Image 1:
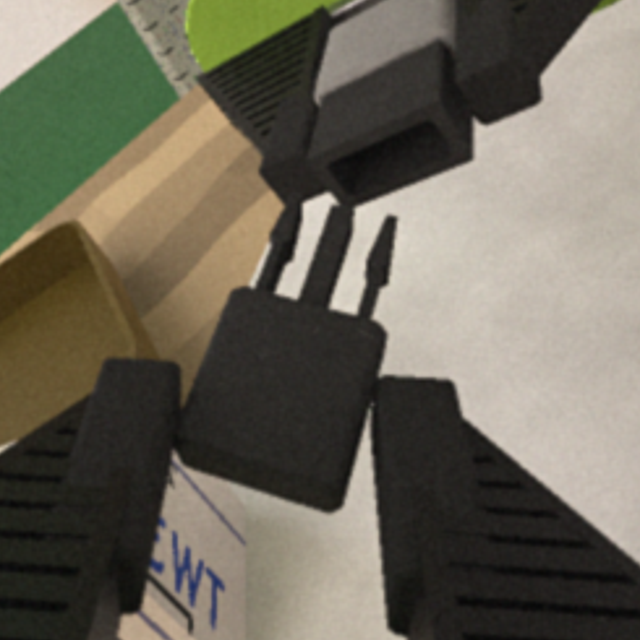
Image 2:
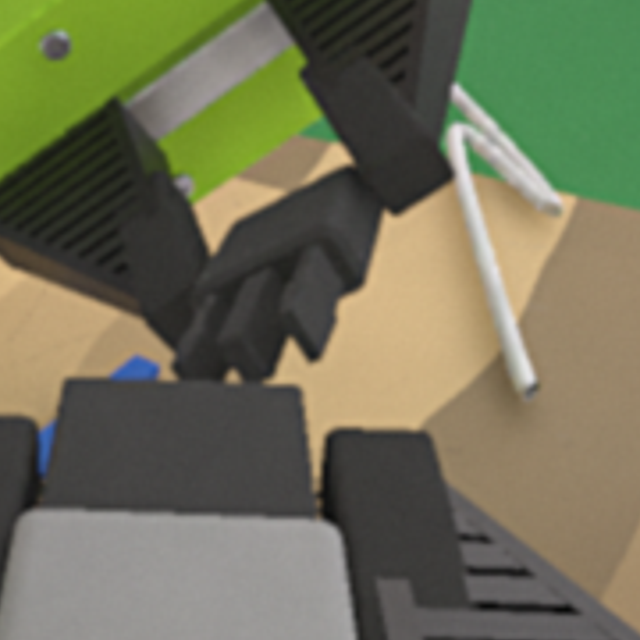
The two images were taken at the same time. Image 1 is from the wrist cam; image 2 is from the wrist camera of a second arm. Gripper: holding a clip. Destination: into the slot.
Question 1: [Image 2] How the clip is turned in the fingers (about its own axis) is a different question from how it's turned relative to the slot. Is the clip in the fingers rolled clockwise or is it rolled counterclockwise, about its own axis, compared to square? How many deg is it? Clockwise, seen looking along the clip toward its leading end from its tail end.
counterclockwise, 3 degrees

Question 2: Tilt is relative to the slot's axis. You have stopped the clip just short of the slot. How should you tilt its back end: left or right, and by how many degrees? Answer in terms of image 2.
Left, 14°

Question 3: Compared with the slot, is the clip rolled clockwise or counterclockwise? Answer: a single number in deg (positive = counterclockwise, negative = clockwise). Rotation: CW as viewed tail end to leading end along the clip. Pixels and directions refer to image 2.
-36

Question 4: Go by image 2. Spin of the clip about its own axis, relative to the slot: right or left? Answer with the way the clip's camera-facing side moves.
left

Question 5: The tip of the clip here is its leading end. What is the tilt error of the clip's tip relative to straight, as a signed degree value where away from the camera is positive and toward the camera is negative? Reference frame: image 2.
-7°

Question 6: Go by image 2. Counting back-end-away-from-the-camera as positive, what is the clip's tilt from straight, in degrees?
7 degrees

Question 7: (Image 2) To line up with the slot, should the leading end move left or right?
left

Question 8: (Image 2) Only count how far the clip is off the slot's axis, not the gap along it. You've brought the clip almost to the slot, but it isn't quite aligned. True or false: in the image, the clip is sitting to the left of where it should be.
False

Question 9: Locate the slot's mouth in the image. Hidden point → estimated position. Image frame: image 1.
[388, 159]

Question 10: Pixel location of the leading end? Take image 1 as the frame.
[343, 216]

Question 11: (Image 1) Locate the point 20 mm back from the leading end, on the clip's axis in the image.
[302, 336]

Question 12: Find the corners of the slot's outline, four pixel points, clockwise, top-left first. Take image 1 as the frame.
[324, 164], [431, 117], [455, 154], [349, 197]

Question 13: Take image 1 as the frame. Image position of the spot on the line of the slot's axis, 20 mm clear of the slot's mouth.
[377, 250]

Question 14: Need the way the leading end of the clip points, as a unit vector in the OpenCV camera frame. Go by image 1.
[0.32, -0.78, 0.54]

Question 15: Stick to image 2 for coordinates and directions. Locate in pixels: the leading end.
[243, 362]

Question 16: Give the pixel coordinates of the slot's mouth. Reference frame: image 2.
[180, 428]

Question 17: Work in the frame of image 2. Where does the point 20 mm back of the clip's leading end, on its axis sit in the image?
[279, 280]

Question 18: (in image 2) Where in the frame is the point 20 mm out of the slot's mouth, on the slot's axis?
[184, 311]

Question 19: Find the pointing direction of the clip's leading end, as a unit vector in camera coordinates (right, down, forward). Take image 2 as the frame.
[-0.29, 0.39, -0.87]

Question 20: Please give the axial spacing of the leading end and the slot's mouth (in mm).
10.3 mm

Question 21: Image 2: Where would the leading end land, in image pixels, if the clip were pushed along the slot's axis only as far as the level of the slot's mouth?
[246, 428]

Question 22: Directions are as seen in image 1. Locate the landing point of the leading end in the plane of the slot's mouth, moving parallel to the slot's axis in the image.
[350, 173]

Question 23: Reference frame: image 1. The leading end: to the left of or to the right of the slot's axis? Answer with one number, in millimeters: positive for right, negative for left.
-5.2

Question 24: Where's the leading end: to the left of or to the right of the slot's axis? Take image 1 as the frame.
left

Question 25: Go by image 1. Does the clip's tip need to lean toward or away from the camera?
It needs to lean away from the camera.
